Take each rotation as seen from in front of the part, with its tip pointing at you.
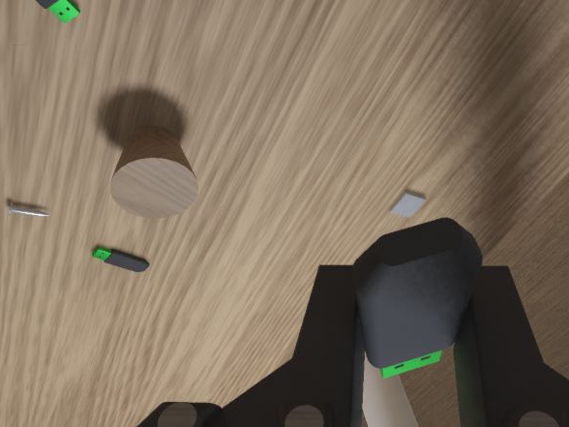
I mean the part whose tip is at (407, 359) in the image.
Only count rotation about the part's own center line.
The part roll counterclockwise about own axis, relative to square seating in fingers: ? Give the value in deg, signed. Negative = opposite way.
-19
